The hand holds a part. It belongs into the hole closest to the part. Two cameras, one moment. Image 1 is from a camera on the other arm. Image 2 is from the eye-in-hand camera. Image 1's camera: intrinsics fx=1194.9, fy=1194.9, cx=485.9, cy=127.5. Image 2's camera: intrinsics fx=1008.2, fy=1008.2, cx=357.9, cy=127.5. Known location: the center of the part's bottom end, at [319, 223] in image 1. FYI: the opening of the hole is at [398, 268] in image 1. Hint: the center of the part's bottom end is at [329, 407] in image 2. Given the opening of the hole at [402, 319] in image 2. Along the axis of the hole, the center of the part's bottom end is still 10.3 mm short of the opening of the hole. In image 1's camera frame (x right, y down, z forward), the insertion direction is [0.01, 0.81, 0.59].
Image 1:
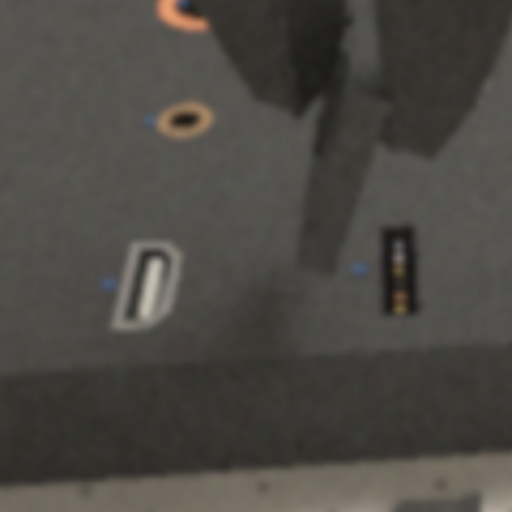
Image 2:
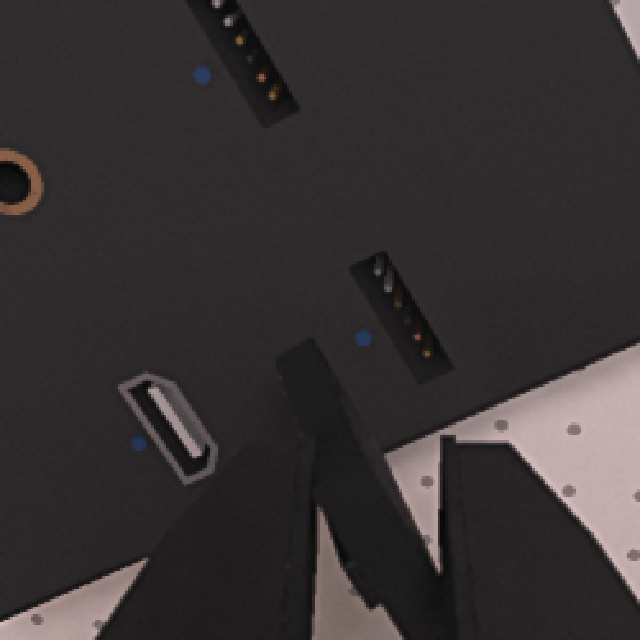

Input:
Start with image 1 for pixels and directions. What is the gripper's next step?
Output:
Tilt the part's rear end 17° to the left and 6° away from the viewer, pivoting on its tip. Shift the part 9.9 mm to the right and 0.8 mm away from the viewer. Then push it straight in.
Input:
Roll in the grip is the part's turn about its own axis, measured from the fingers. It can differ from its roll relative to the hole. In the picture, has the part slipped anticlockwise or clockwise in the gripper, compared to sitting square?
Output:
anticlockwise
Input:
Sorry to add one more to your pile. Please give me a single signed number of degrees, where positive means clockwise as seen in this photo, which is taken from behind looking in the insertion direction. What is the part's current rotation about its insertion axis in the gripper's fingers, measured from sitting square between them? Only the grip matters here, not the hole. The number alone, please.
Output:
-28
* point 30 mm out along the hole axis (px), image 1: [385, 88]
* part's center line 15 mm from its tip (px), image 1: [345, 139]
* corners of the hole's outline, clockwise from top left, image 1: [379, 226], [415, 224], [419, 314], [380, 317]
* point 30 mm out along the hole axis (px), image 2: [387, 468]
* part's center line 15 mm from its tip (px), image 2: [358, 476]
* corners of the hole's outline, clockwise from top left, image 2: [347, 267], [384, 249], [456, 369], [419, 386]
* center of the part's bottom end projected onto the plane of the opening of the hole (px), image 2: [339, 361]
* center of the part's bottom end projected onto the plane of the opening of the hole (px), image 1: [326, 280]
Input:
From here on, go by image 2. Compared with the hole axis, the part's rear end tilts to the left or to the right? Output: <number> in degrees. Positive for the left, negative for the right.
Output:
-17
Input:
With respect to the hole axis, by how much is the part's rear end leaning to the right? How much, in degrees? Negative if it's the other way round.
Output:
17
